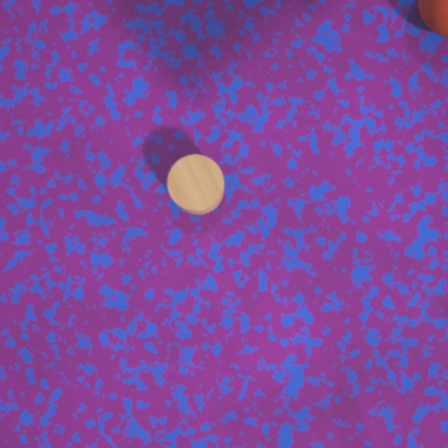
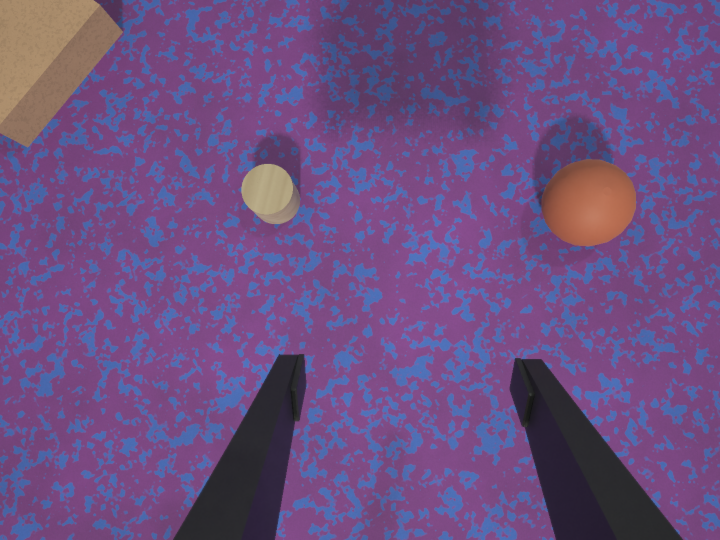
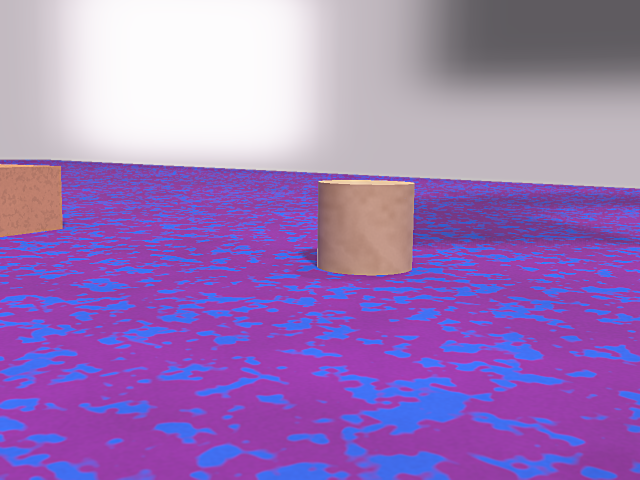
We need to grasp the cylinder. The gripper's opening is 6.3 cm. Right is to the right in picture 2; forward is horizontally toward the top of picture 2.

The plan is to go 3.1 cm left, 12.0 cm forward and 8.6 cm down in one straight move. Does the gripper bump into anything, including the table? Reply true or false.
false
